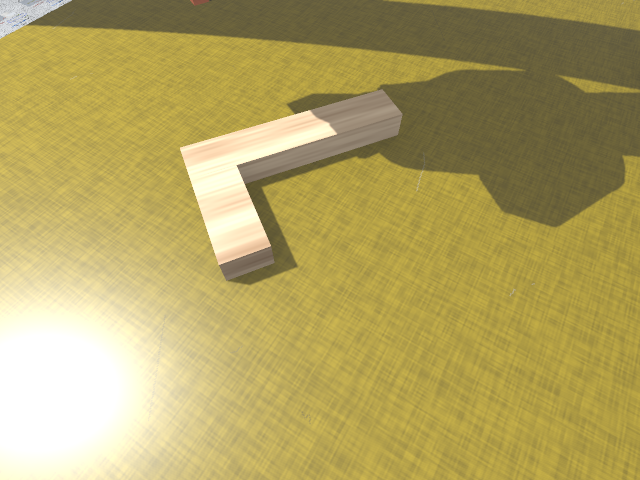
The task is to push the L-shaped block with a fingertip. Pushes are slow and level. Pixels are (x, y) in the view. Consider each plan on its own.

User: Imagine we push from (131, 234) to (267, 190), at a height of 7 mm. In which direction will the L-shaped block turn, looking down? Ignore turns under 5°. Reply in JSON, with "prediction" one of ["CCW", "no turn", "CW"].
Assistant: {"prediction": "CCW"}

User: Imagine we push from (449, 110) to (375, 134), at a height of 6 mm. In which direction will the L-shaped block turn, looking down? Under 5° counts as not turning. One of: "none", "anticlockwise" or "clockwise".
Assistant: none

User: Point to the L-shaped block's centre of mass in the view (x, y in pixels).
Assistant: (278, 162)

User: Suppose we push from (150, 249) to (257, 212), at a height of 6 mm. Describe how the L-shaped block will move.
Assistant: It slides, and turns counterclockwise by about 15° (seen from above).

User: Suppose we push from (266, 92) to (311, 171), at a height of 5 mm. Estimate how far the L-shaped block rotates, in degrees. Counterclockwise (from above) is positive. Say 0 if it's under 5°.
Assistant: -22

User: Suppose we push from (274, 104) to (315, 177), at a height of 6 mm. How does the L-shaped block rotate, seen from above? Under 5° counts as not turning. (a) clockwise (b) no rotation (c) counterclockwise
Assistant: a

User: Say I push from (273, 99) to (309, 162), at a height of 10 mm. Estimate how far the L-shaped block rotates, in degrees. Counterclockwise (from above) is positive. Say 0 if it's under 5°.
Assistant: -21

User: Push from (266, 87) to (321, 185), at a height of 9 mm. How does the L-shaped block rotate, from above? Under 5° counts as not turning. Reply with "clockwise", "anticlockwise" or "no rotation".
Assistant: clockwise

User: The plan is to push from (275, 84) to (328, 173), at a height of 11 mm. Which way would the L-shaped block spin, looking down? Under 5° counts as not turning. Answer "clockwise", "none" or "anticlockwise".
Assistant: clockwise
